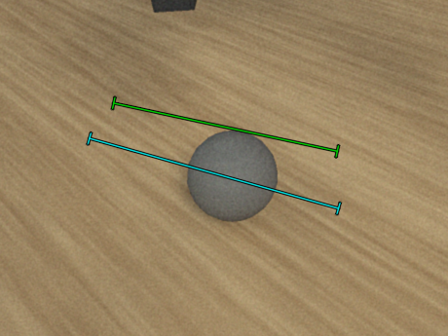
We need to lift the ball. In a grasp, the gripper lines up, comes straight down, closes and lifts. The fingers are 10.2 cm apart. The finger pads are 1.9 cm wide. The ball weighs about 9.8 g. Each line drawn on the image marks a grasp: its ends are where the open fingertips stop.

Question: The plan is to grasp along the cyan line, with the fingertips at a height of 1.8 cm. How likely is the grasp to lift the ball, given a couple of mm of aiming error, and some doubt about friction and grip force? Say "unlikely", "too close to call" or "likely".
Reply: likely
